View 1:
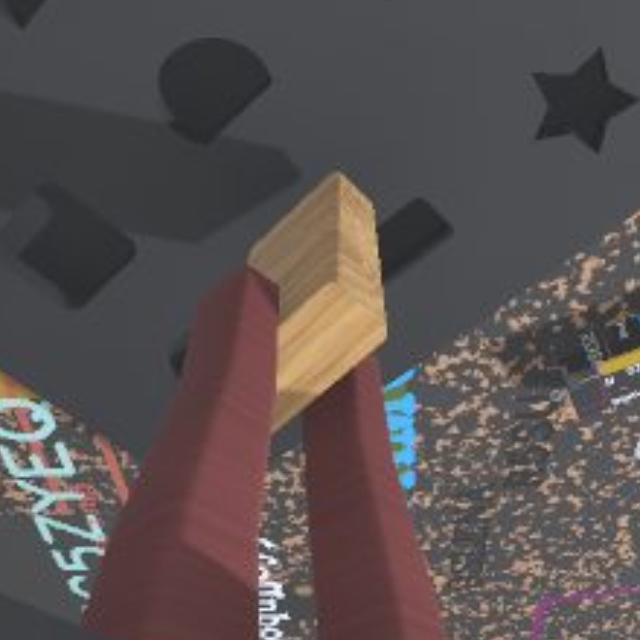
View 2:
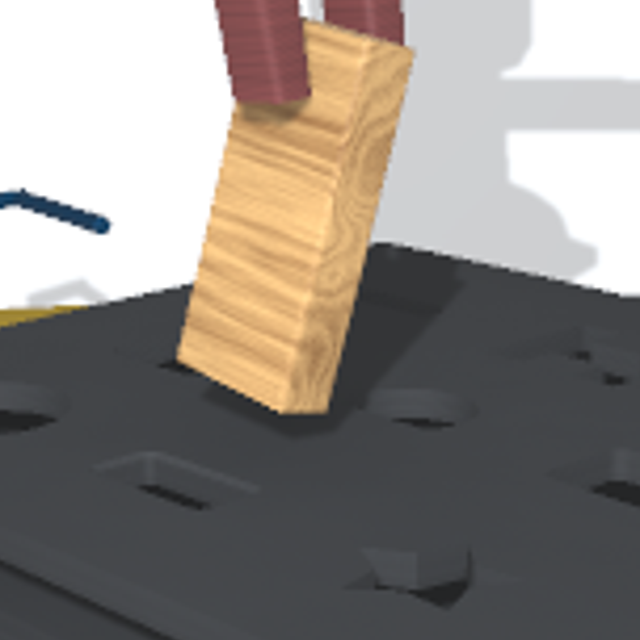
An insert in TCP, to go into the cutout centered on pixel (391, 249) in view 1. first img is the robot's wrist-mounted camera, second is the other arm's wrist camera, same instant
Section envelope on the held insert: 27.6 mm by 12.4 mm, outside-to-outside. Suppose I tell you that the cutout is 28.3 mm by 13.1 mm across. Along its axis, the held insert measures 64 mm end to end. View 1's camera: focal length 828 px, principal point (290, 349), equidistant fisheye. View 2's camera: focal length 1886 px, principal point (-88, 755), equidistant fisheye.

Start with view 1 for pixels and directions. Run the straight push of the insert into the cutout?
Not yet. Swing the insert's back end 14.6° away from the viewer, pivoting on its tip. Shift the insert 18.1 mm to the right and 14.4 mm away from the viewer. Then push it straight in.
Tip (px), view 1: (311, 229)
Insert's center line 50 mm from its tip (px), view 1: (300, 325)
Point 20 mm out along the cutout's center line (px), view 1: (398, 299)
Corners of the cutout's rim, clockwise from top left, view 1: (330, 266), (418, 197), (452, 231), (366, 296)
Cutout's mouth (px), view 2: (173, 478)
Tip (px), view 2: (250, 384)
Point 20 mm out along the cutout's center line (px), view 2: (168, 364)
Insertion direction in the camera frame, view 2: [0.09, 0.89, 0.46]
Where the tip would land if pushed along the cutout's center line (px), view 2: (251, 442)
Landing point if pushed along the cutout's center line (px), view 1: (310, 204)

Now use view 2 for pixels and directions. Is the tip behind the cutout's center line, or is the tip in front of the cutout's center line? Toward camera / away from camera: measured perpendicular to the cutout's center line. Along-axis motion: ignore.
Behind

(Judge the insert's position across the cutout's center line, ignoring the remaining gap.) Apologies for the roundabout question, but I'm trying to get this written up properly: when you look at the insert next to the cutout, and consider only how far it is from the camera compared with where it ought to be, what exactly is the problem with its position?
It's too far from the camera
